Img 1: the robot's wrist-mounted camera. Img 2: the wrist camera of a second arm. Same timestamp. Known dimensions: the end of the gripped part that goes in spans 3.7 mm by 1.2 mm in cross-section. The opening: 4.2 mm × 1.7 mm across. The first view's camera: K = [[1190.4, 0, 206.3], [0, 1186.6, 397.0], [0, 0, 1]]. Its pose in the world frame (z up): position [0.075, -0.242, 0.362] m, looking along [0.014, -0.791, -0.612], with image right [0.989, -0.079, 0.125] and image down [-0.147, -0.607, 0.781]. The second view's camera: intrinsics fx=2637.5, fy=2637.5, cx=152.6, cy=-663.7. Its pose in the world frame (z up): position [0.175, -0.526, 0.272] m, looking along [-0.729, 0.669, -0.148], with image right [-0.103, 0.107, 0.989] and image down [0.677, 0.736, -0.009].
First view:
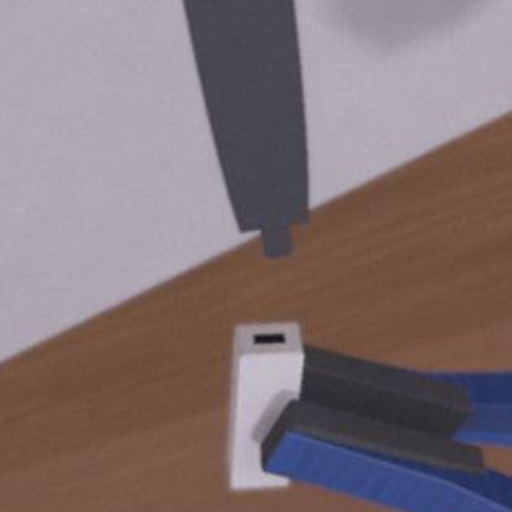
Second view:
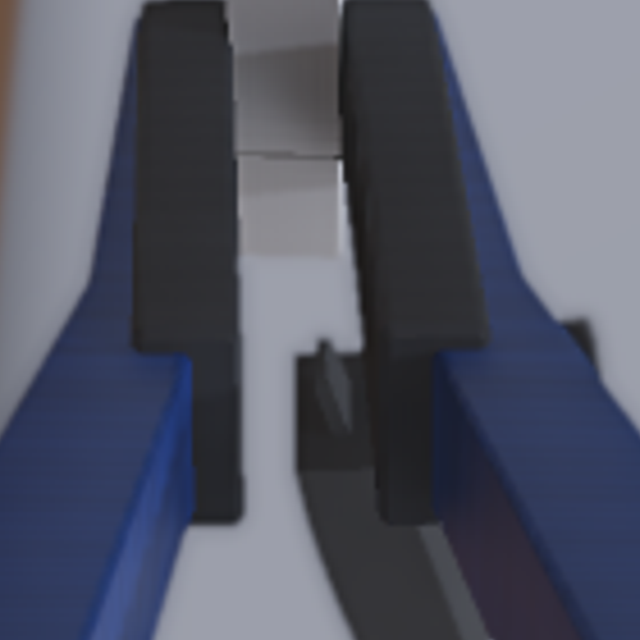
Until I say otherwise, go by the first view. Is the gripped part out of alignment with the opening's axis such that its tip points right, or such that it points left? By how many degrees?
Right, 9 deg
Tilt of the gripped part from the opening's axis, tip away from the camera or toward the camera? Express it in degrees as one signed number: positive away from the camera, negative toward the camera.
+10
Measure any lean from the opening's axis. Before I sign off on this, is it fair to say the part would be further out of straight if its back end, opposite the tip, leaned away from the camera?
No
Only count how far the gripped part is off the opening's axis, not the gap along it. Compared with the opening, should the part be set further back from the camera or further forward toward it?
Further back
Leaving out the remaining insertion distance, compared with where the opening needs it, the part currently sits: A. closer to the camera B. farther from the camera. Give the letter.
A
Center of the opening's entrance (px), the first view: (269, 338)
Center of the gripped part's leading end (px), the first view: (279, 255)
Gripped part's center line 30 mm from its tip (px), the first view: (251, 82)
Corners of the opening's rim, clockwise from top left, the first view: (253, 335), (283, 333), (284, 342), (255, 343)
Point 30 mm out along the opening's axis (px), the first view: (284, 168)
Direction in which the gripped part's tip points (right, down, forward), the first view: [0.15, 0.52, 0.84]
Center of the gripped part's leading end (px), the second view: (320, 355)
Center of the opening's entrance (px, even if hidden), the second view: (293, 201)
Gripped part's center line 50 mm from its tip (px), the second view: (416, 599)
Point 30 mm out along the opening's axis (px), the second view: (301, 458)
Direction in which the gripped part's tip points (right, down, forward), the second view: [-0.20, -0.67, -0.71]
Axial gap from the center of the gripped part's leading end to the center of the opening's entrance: 17 mm
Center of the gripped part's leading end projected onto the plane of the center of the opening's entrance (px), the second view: (316, 203)
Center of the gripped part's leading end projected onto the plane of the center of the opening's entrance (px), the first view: (270, 346)
